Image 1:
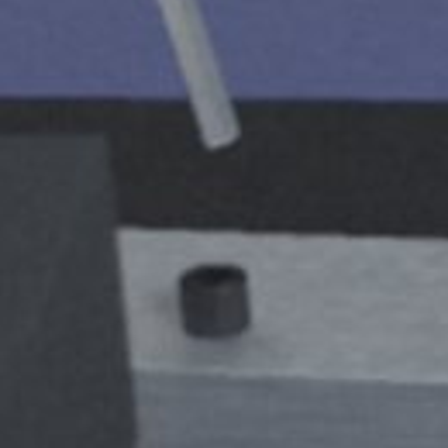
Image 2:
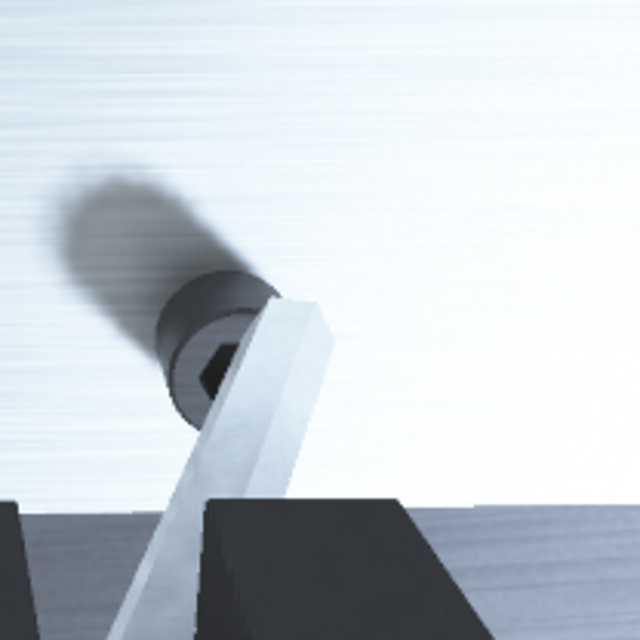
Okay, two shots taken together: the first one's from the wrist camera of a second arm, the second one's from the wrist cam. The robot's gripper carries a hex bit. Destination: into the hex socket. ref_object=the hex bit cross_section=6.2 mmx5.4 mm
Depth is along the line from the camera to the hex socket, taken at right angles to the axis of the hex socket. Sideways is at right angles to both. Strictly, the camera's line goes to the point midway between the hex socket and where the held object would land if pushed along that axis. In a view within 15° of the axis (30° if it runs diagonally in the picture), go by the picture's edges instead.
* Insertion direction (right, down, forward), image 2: [-0.03, -0.46, 0.89]
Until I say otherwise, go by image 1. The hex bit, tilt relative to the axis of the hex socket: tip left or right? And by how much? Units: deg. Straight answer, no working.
Right, 14 deg
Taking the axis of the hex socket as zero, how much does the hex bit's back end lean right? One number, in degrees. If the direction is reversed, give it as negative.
-14
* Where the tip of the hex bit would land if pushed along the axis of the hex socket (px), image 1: (231, 248)
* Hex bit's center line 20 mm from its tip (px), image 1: (182, 21)
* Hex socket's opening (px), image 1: (212, 276)
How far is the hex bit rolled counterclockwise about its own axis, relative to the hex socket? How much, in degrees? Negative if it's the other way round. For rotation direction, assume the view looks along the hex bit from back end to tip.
-1
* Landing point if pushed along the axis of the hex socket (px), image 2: (248, 241)
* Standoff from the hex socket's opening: 19 mm
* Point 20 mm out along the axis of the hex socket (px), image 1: (203, 156)
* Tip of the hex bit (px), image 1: (223, 141)
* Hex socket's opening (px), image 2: (239, 377)
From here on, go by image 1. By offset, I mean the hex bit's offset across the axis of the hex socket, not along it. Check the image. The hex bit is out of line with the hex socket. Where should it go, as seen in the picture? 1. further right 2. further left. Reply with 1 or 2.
2
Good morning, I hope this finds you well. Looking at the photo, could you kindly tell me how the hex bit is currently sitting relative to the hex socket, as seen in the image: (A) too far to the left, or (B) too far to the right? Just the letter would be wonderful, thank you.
B
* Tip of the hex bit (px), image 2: (290, 335)
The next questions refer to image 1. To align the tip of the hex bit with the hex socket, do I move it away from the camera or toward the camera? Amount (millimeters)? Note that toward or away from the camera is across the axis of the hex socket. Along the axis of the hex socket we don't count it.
Toward, 11 mm
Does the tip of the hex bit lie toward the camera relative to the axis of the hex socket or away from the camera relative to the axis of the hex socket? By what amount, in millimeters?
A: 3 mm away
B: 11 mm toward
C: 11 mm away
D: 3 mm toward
C
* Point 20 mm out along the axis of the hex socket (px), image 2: (284, 490)
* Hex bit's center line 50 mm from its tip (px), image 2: (180, 619)
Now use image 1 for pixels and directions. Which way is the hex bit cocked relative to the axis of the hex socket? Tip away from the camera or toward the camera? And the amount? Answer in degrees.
Toward, 10 deg
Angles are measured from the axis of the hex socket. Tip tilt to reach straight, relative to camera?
10° away from the camera.
